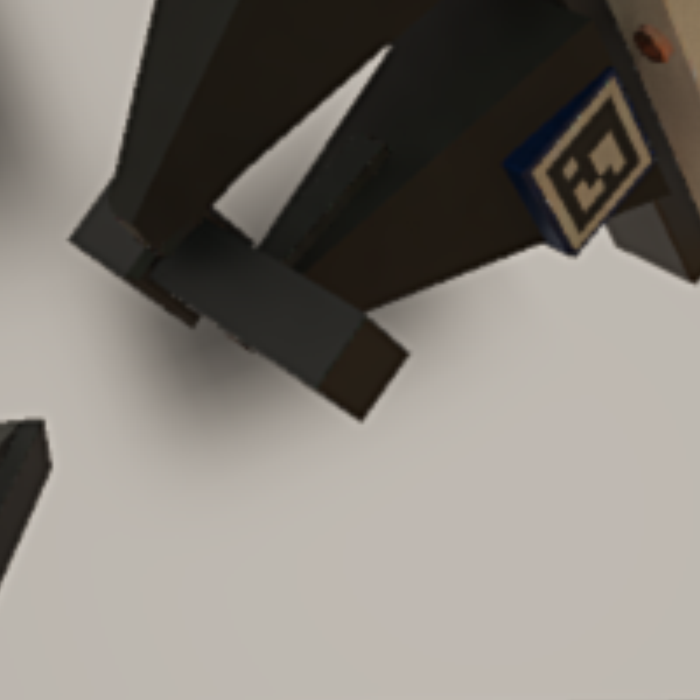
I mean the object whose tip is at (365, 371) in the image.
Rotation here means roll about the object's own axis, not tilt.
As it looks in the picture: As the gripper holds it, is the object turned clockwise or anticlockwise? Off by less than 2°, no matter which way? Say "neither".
anticlockwise
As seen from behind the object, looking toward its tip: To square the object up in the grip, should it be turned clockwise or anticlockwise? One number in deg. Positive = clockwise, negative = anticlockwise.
-8
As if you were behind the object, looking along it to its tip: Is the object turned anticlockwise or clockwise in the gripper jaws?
clockwise
